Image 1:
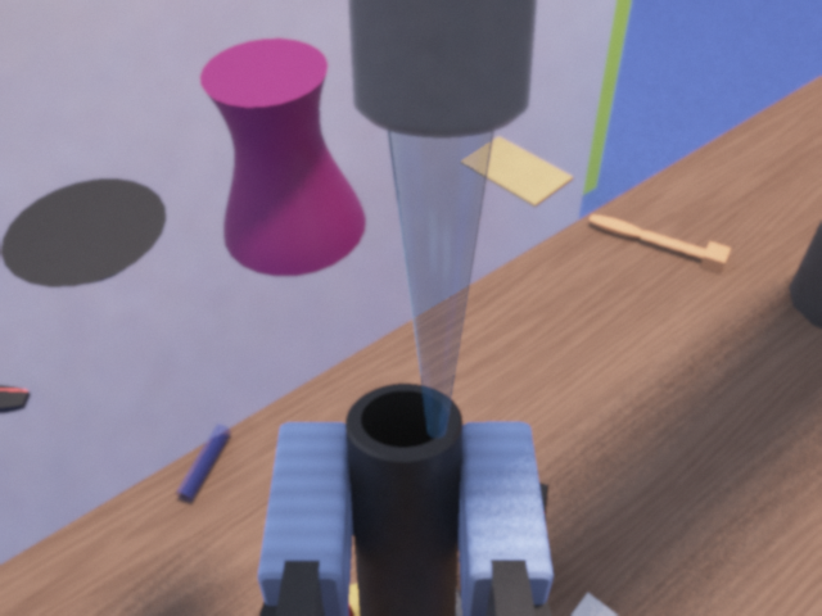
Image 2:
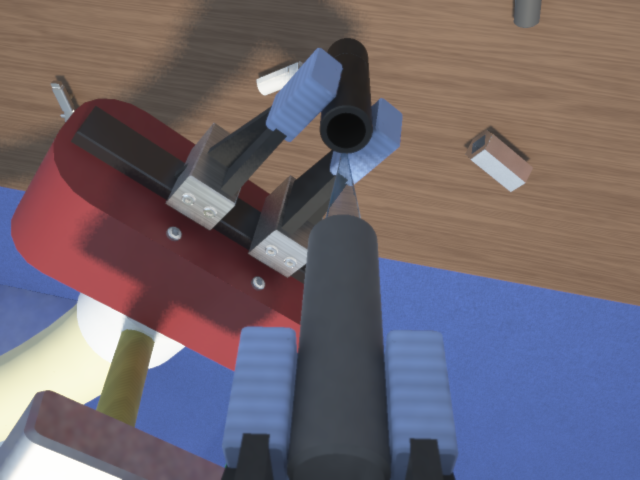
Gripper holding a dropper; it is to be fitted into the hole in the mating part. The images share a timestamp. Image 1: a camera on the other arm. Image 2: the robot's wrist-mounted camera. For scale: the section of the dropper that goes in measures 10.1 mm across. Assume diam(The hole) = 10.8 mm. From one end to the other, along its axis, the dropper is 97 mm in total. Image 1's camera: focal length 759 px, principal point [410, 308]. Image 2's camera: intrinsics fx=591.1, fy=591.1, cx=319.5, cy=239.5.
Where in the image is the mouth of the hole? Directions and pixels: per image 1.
[404, 417]
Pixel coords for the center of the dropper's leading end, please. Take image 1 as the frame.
[436, 432]
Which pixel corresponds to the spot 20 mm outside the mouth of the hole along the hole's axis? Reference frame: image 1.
[401, 279]
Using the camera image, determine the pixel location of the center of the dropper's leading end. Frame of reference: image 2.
[344, 156]
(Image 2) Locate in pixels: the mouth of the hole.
[346, 130]
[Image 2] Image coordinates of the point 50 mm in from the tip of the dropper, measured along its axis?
[342, 273]
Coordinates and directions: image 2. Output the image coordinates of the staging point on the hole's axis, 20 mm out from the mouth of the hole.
[345, 168]
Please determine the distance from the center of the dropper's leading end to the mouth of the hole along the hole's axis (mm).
2.3 mm
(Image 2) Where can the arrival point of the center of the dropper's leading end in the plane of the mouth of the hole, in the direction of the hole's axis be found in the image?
[344, 152]
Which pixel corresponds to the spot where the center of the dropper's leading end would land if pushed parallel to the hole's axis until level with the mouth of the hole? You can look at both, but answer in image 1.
[436, 447]
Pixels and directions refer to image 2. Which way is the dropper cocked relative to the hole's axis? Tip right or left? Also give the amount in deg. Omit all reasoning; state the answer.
0 deg
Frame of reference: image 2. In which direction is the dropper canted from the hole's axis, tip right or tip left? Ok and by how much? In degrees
0 deg
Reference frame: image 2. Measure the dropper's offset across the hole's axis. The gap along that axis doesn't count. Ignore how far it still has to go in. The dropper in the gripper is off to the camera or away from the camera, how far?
Away from the camera, 6.6 mm.
